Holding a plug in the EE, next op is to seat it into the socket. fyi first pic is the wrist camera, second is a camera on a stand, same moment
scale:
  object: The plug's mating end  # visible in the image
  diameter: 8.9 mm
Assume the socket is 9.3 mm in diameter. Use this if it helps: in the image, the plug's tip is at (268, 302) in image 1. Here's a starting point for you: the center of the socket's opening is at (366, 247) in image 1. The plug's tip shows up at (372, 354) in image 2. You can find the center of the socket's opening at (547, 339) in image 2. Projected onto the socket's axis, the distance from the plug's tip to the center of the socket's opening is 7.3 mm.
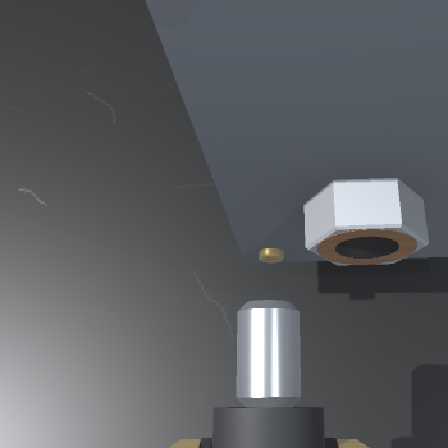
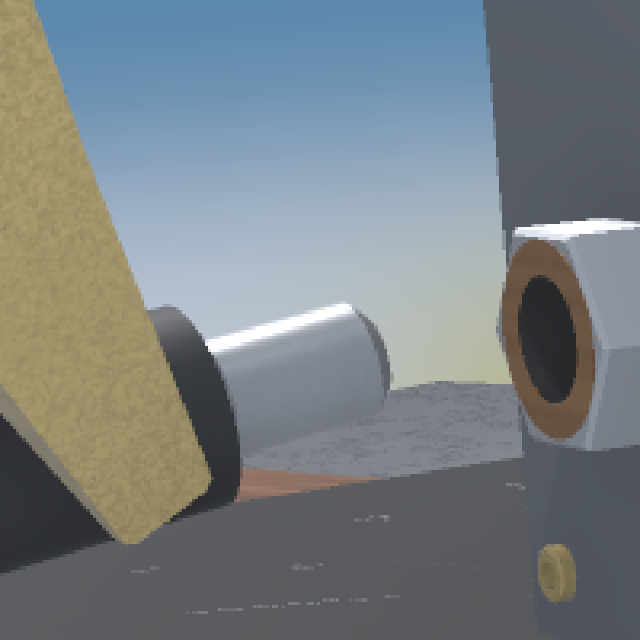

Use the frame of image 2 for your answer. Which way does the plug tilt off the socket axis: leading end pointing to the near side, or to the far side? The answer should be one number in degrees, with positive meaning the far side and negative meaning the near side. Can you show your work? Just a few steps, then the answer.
If it were straight, the plug would be seen about 67° from end-on
It's seen about 69° from end-on
Its rear end leans 69 - 67 = 2° to the far side, so its leading end points to the near side
Final answer: -2
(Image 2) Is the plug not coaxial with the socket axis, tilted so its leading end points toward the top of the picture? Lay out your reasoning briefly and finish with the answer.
Leading end at (372, 354)
20 mm back along its center line: (116, 428)
If it were straight, that would be at (110, 389)
The difference has a component of 39.6 px toward the bottom of the picture
At about 14.06 px/mm, that's 39.6 / 14.06 = 2.8 mm
Its rear end leans asin(2.8 / 20) = 8° that way, so its leading end points toward the top of the picture
Final answer: Yes
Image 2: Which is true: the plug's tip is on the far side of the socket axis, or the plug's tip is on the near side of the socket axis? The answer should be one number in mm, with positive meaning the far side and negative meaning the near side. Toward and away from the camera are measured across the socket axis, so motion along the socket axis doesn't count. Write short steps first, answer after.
Image 2: leading end at (372, 354), socket at (547, 339)
Image 1: leading end at (268, 302), socket at (366, 247)
Let g be the gap along the axis, d the offset away from image 2's camera, and s the offset downward in image 2
s ≈ -0.6 mm
In image 2 it looks 12.9 mm out along the axis: 0.9 g + 0.43 d = 12.9
In image 1 it looks -14.7 mm across the axis (right is positive): -1.0 d + 0.07 s = -14.7
Solving: g = 7.3 mm, d = 14.7 mm
Final answer: 14.7
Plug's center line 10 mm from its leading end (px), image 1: (268, 376)
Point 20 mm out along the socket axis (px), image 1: (378, 392)
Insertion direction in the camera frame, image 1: [0.00, -0.87, 0.50]
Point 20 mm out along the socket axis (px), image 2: (286, 375)
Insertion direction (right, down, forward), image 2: [0.81, -0.15, 0.56]
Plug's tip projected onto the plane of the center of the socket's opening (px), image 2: (462, 342)
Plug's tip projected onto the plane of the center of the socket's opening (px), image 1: (268, 254)
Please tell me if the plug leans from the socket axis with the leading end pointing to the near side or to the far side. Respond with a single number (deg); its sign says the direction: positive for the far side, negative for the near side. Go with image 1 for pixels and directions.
-8
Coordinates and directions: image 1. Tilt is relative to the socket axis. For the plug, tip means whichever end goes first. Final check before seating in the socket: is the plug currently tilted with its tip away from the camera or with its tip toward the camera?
It is tilted with its tip 8° toward the camera.
